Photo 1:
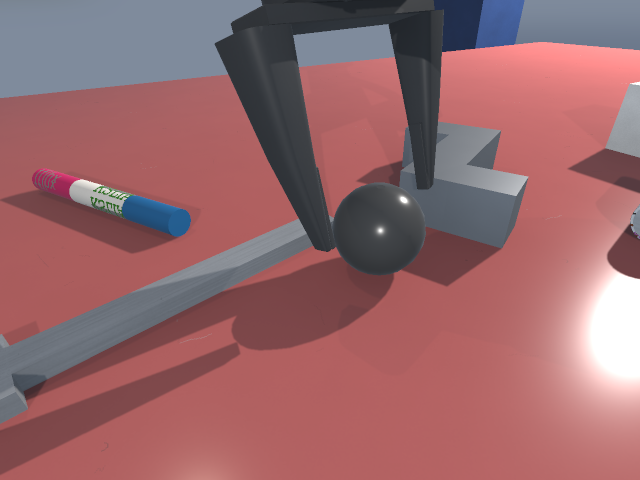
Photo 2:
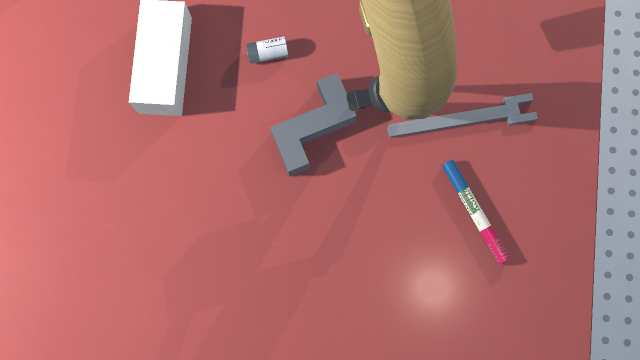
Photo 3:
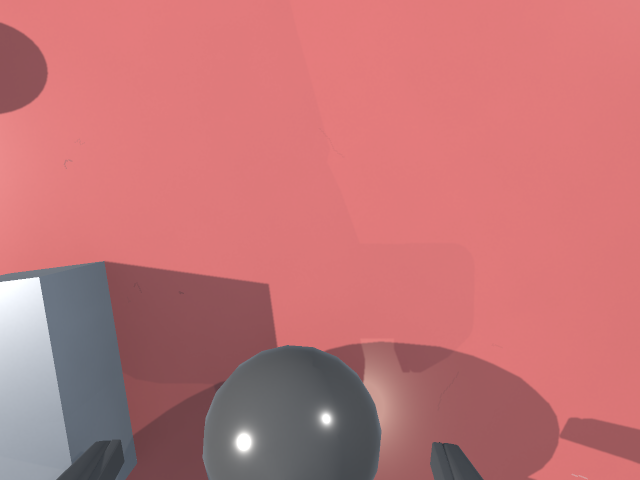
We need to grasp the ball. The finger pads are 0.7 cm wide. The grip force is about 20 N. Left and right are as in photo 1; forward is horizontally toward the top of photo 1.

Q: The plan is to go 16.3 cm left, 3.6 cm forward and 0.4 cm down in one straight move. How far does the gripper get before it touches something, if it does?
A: All the way
